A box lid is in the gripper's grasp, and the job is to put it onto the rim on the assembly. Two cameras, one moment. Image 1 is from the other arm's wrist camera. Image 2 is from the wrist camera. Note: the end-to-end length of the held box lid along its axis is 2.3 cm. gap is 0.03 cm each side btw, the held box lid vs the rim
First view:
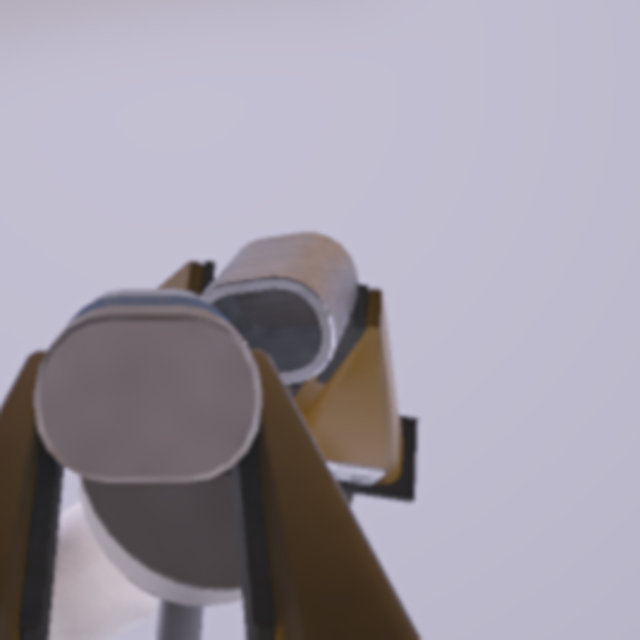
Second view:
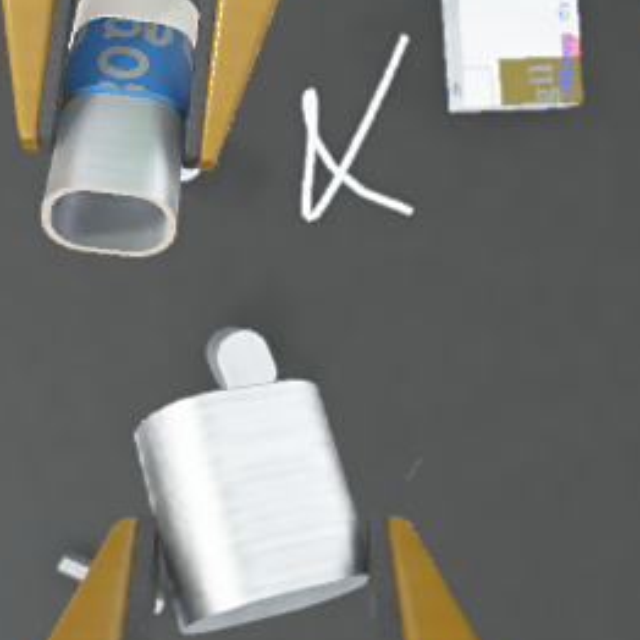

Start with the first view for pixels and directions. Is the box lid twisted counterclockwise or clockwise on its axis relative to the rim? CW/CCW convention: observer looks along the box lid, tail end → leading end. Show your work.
Across its leading end, its midline runs from x=192, y=341 to x=332, y=324
Matched to the rim, that would run from x=190, y=326 to x=334, y=338
So it's rolled about 12° clockwise
Answer: Clockwise
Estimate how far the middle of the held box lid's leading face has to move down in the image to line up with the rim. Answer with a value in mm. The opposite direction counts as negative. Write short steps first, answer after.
Leading end at x=261, y=332, rim at x=148, y=340
Gap along the axis ≈ 31.0 mm
Pushed straight on, it lands at x=283, y=358
Its miss has a component of 18.3 px down in the image
Scale that way ≈ 7.92 px/mm
Offset = 18.3 / 7.92 = 2.3 mm
Answer: -2.3
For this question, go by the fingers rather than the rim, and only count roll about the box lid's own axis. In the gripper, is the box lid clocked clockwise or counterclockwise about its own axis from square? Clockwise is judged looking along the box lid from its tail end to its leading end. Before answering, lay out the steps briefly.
Across its leading end, its midline runs from x=192, y=341 to x=332, y=324
Square in the fingers, that would run from x=191, y=313 to x=333, y=352
So it's rolled about 23° clockwise
Answer: Clockwise
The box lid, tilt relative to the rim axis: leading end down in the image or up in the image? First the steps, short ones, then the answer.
Leading end at x=261, y=332
20 mm back along its center line: x=288, y=288
If it were straight, that would be at x=250, y=320
The difference has a component of 32.3 px up in the image
At about 5.93 px/mm, that's 32.3 / 5.93 = 5.4 mm
Its tail end leans asin(5.4 / 20) = 16° that way, so its leading end points down in the image
Answer: Down
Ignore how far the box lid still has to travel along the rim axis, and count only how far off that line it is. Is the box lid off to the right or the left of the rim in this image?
The right
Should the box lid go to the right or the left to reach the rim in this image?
The left
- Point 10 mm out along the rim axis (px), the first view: x=148, y=332
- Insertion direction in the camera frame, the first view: [0.02, -0.12, -0.99]
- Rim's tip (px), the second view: x=109, y=222
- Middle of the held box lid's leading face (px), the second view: x=227, y=410
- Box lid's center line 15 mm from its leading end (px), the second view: x=259, y=531
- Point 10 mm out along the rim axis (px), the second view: x=101, y=276
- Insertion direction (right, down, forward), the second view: [0.01, -0.71, 0.70]
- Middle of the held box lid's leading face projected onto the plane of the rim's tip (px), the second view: x=235, y=225
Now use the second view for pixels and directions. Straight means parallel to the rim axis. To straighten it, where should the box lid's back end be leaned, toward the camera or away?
It should be leaned toward the camera.
